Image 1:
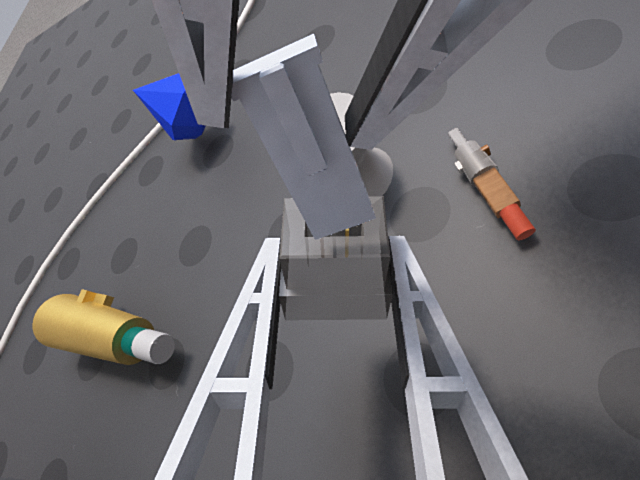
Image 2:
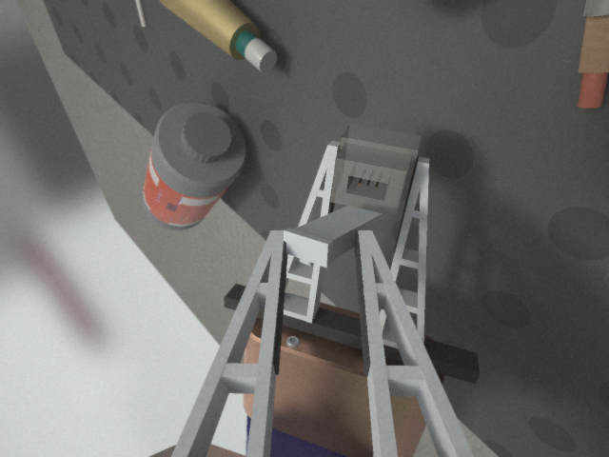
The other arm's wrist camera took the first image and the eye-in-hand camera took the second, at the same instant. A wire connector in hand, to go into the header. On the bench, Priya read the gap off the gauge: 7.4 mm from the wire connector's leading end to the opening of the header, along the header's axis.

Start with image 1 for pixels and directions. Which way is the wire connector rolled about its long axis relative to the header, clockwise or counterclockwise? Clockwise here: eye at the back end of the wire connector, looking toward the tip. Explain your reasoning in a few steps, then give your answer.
Across its tip, its midline runs from (314, 231) to (373, 210)
Matched to the header, that would run from (314, 228) to (374, 213)
So it's rolled about 8° counterclockwise
Answer: counterclockwise
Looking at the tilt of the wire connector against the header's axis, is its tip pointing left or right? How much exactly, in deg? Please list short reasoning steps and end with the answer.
Tip at (343, 221)
20 mm back along its center line: (295, 114)
If it were straight, that would be at (345, 123)
The difference has a component of 50.9 px left
At about 7.64 px/mm, that's 50.9 / 7.64 = 6.7 mm
Its back end leans asin(6.7 / 20) = 20° that way, so its tip points right
Answer: right, 20°
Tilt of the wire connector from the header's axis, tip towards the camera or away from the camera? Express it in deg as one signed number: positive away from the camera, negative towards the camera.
-12
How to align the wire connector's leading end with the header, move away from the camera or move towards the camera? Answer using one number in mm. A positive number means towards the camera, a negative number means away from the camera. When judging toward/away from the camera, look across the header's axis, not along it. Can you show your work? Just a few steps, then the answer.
Image 1: tip at (343, 221), header at (334, 224)
Image 2: tip at (364, 217), header at (366, 188)
Let g be the gap along the axis, d the offset away from image 1's camera, and s the offset to the right in image 1
s ≈ 1.7 mm
In image 1 it looks 0.5 mm out along the axis: 0.61 g + 0.79 d - 0.01 s = 0.5
In image 2 it looks 7.7 mm out along the axis: 0.5 g - 0.85 d - 0.15 s = 7.7
Solving: g = 7.4 mm, d = -5.0 mm
Answer: -5.0
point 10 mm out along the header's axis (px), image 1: (333, 188)
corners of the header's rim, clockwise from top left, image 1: (305, 213), (362, 212), (364, 236), (304, 237)
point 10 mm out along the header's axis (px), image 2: (359, 206)
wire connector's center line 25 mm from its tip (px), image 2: (311, 244)
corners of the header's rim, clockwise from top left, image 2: (348, 175), (387, 183), (384, 200), (346, 192)
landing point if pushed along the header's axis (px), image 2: (369, 204)
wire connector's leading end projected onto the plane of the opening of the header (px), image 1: (343, 246)
